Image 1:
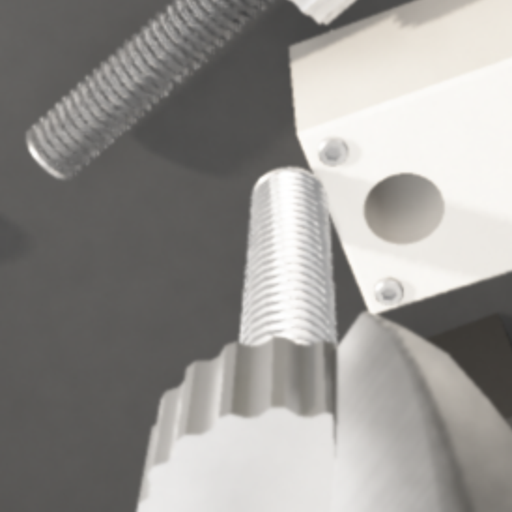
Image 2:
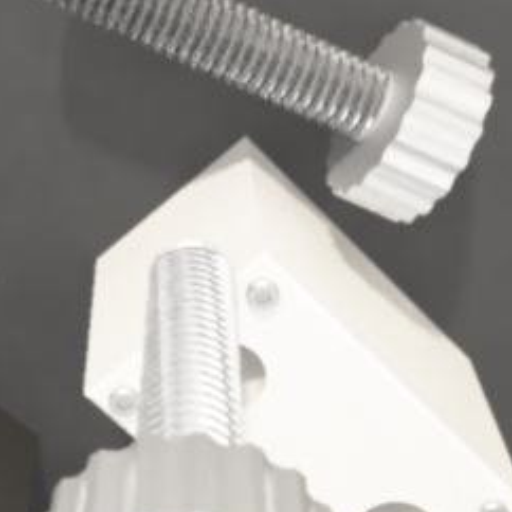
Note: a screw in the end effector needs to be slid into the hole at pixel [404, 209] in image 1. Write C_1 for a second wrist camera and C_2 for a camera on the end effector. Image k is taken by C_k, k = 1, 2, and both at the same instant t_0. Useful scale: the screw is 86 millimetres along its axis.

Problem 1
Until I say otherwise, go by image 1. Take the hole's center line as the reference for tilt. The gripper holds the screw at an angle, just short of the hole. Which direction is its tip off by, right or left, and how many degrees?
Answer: Right, 2 degrees
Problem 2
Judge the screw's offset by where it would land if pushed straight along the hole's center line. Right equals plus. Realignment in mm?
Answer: 22.6 mm
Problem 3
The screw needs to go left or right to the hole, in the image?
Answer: Right
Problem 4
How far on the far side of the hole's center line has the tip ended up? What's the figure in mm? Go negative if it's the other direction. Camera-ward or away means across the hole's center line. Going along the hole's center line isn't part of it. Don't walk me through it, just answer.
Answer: -7.3
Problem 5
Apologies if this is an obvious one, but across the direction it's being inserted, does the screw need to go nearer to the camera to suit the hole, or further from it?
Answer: further
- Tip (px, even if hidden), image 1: (289, 199)
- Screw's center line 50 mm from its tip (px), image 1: (288, 354)
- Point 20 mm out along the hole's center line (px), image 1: (418, 260)
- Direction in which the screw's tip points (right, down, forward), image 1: [0.07, -0.38, 0.92]
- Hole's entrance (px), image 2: (222, 377)
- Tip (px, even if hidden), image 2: (192, 277)
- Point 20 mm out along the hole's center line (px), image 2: (228, 446)
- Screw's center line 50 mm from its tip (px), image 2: (189, 451)
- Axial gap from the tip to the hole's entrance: 1.8 mm
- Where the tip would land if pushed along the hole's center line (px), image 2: (191, 272)
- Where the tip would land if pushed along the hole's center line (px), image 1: (289, 195)
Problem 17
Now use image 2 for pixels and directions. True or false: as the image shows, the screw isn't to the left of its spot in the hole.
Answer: False
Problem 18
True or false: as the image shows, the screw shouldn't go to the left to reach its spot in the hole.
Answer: True
